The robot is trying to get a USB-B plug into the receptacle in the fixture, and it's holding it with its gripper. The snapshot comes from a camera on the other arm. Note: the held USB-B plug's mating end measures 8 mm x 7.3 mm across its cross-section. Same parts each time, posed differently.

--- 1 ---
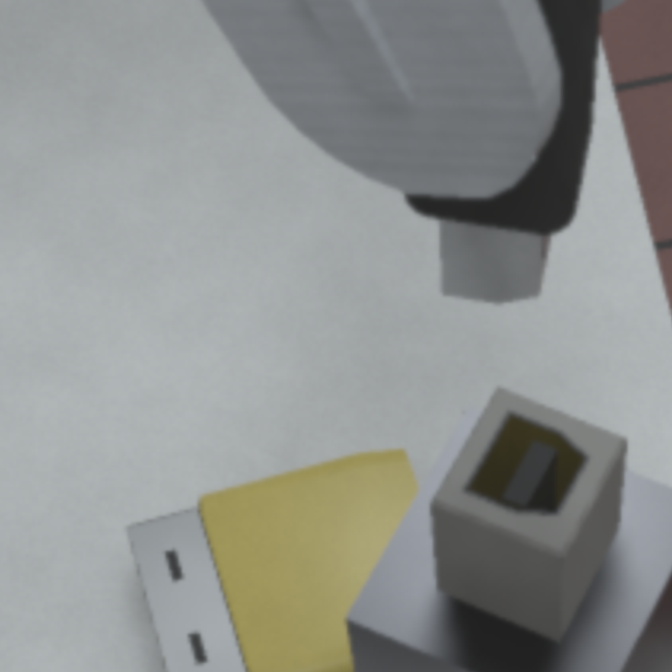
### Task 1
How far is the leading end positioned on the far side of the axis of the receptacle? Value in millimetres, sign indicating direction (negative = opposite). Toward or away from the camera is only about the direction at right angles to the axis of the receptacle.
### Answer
4.8
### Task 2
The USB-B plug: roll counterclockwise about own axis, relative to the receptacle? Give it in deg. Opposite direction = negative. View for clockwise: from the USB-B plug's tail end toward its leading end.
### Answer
16
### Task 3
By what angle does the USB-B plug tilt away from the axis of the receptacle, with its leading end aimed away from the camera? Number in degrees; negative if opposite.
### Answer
4
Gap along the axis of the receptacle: 21.8 mm

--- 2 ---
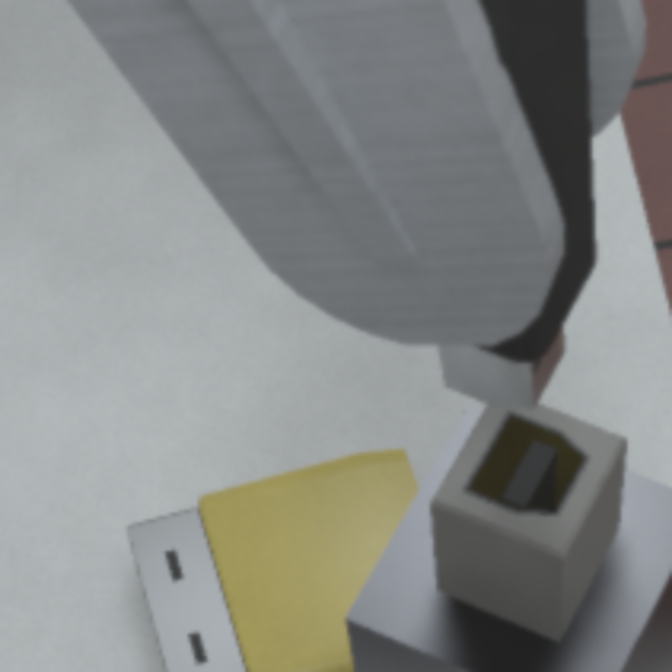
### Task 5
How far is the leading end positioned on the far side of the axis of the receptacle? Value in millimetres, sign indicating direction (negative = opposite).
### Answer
0.8
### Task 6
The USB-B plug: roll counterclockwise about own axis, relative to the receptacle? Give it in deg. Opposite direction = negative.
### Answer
-1
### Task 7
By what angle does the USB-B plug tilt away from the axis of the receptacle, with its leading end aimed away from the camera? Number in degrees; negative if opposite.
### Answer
6
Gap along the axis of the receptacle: 13.9 mm

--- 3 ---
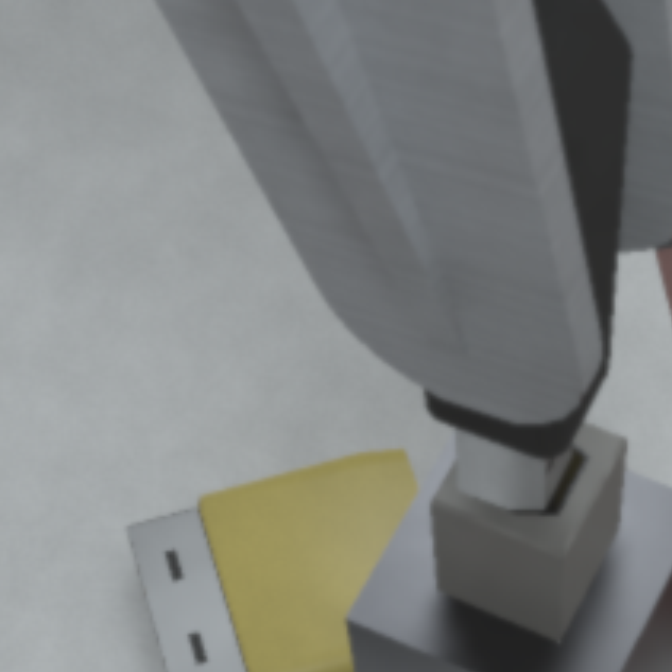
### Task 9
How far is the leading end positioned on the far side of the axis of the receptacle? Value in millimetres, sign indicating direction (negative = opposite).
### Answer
-1.9
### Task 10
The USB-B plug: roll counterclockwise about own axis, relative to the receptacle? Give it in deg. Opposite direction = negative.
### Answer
1
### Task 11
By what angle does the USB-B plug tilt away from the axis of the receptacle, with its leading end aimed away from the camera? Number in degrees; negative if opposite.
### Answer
0
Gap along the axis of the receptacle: 2.8 mm

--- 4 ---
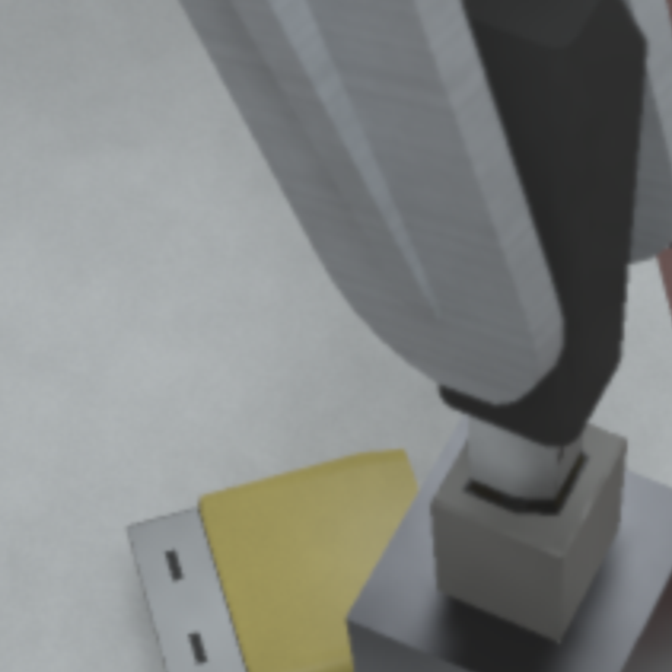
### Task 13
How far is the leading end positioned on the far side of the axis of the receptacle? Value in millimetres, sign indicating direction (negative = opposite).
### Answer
-0.2
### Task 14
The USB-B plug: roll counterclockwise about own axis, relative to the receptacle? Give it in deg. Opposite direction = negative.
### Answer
0
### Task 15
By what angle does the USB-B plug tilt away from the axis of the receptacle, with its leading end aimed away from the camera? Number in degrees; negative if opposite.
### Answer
0
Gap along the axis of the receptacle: 1.7 mm

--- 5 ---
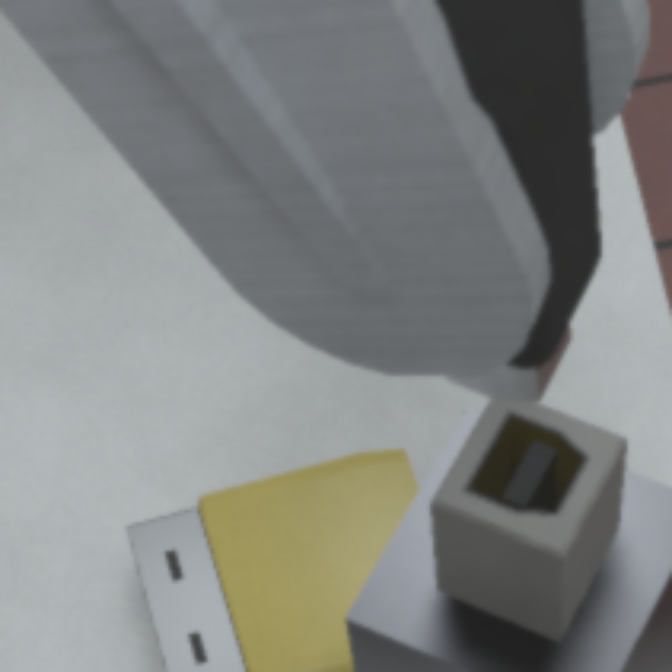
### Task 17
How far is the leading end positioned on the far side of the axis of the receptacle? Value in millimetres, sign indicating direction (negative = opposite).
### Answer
-3.3
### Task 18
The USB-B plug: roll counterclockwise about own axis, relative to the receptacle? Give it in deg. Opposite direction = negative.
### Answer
0
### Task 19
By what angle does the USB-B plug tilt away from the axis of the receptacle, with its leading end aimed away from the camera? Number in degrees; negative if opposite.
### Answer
11
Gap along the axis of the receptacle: 21.0 mm

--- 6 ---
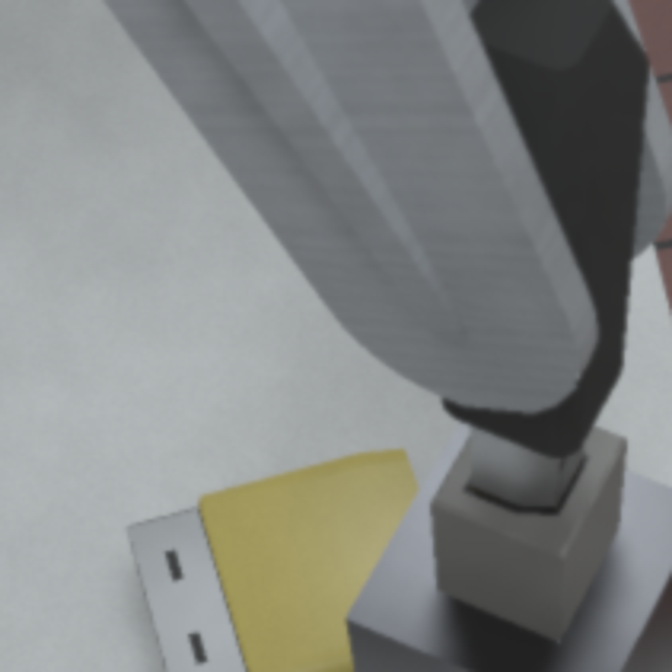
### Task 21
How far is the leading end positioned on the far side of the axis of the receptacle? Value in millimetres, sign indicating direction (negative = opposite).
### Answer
0.0
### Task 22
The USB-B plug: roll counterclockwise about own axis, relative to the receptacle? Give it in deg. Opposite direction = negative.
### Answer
0
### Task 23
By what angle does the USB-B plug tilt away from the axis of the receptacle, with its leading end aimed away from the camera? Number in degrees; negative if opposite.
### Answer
0
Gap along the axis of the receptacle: 0.2 mm

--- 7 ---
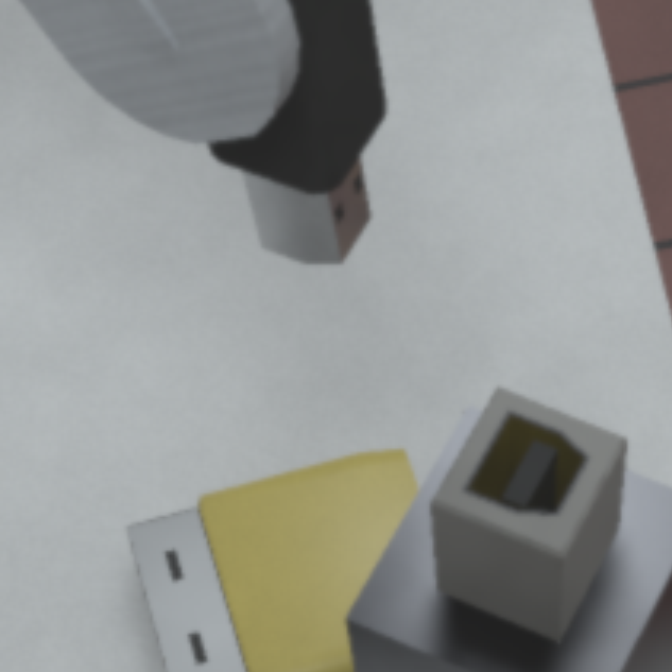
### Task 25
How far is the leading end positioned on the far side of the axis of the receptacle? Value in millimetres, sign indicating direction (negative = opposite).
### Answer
22.5
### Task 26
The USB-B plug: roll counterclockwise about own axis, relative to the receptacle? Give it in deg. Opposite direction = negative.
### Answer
0
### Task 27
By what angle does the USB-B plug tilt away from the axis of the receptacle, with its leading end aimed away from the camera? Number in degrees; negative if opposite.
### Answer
-1
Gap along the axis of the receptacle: 5.2 mm

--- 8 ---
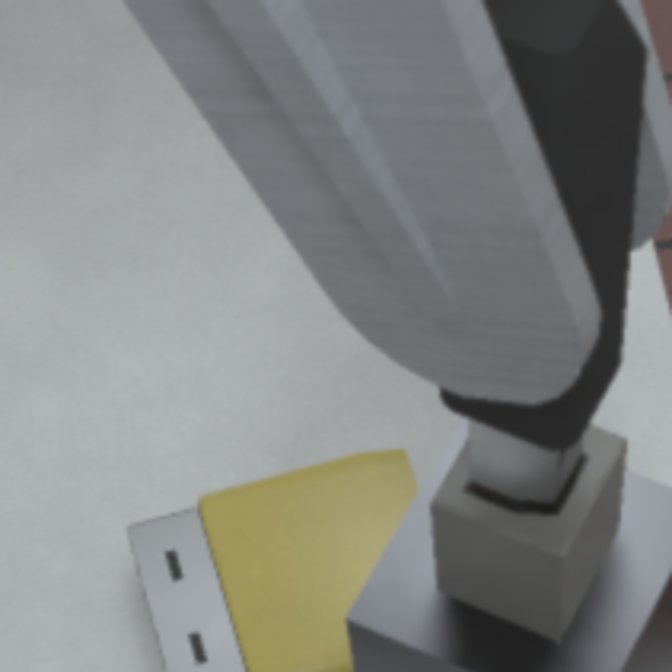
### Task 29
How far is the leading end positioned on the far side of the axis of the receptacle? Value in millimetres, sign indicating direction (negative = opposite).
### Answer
0.0
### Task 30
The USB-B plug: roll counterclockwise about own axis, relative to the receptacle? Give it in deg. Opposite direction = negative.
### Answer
0
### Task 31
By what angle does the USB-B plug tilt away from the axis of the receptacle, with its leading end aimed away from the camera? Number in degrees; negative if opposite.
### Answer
0
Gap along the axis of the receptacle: 1.0 mm
